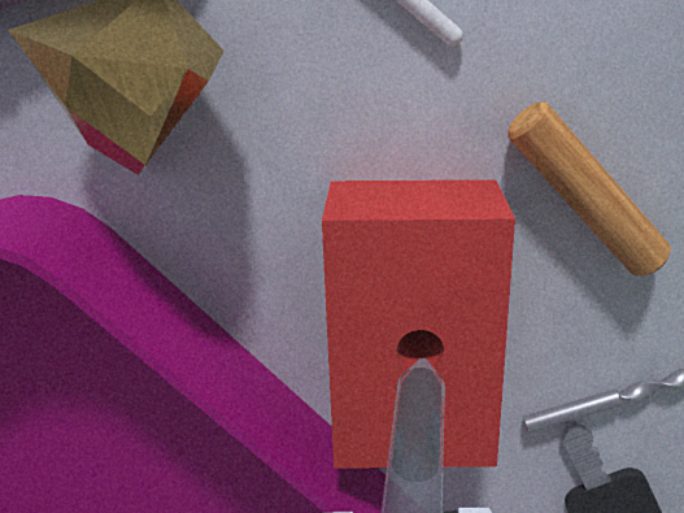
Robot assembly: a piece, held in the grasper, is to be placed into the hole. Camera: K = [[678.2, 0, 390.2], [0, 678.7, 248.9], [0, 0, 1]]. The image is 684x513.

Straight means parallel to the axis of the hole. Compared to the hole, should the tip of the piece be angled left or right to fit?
Left.

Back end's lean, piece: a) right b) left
b

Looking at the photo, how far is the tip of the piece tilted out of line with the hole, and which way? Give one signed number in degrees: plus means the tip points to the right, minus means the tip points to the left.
5.5°

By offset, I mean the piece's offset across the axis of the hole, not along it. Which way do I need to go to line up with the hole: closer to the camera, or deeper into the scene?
Deeper into the scene.
